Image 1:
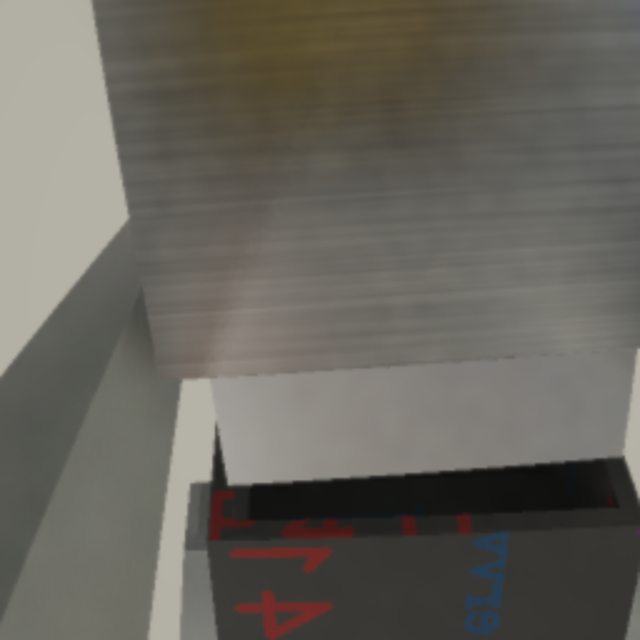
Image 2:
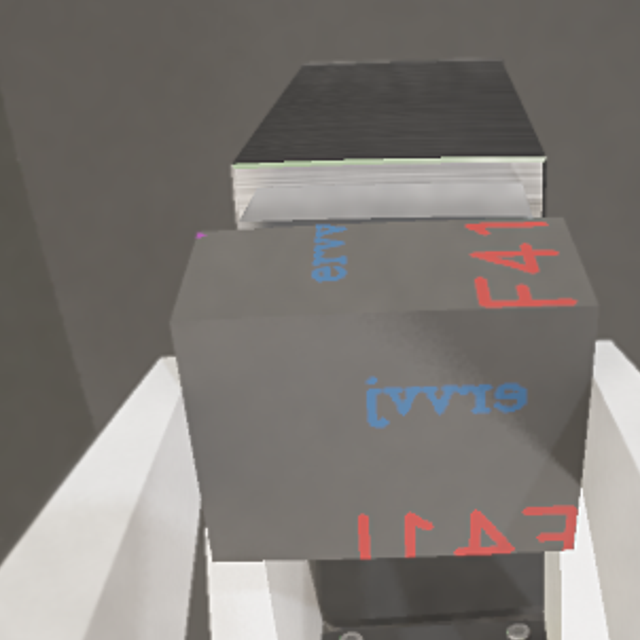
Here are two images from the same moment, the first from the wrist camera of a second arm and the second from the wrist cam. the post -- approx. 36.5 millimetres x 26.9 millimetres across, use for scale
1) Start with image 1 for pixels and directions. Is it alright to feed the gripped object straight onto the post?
Not yet. Swing the gripped object's rear end 3° right and 7° to the far side, pivoting on its leading end. Then push it straight on.

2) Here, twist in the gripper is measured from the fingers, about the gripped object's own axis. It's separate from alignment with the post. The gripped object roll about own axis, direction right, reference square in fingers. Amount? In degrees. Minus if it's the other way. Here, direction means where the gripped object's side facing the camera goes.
0
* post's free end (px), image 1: (415, 375)
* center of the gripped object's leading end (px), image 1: (416, 429)
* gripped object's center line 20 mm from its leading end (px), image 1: (411, 568)
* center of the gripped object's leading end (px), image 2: (385, 341)
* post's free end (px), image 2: (388, 317)
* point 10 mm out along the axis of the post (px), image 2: (384, 350)
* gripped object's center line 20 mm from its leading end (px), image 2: (389, 439)
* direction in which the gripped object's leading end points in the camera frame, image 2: [0.02, -0.60, 0.80]
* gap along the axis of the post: 7 mm
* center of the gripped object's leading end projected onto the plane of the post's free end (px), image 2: (387, 317)
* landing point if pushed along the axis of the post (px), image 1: (415, 375)
